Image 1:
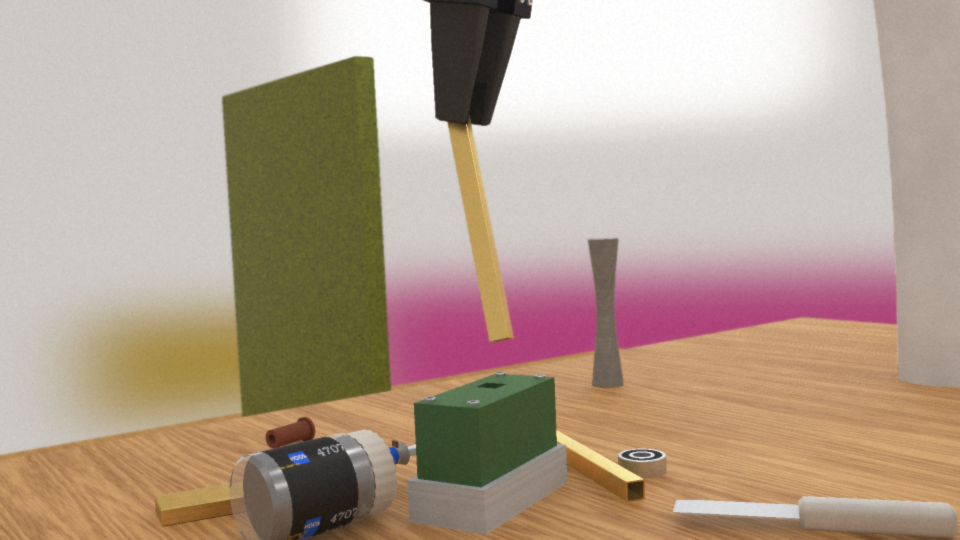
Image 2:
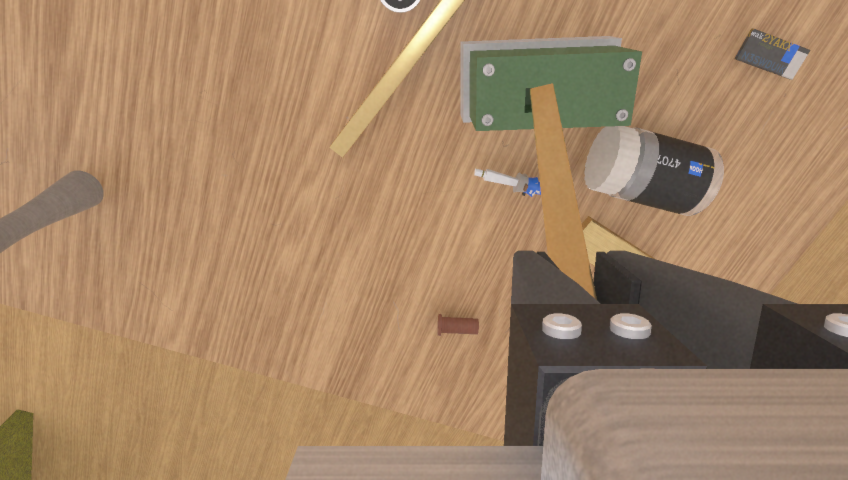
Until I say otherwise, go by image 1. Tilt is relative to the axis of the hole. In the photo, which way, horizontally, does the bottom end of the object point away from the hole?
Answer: Right
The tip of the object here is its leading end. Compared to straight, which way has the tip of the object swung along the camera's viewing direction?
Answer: Toward the camera
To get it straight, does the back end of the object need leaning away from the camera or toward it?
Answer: Toward the camera
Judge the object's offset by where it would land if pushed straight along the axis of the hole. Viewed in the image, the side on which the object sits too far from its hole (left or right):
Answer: Right
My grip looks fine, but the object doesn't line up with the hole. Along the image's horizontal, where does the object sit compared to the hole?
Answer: To the right of it.
